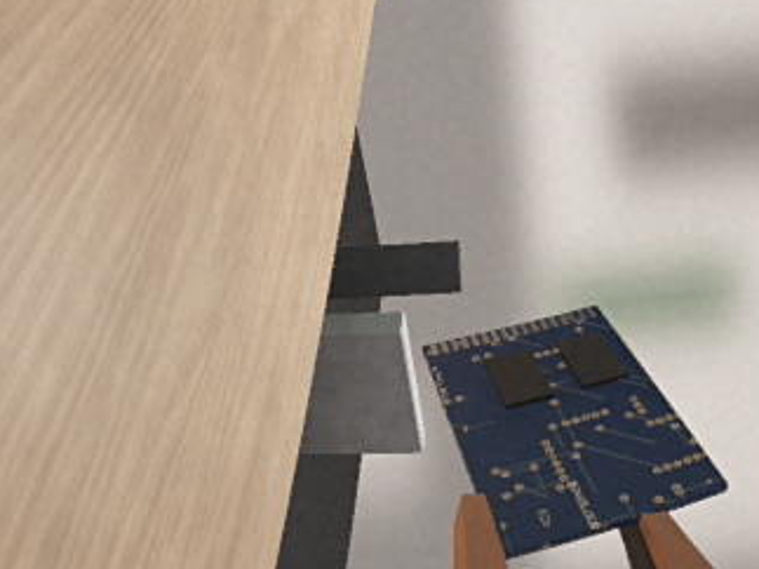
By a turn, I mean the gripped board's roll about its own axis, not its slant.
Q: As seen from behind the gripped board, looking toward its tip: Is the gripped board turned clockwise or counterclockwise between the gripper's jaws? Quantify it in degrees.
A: Counterclockwise, 12 degrees
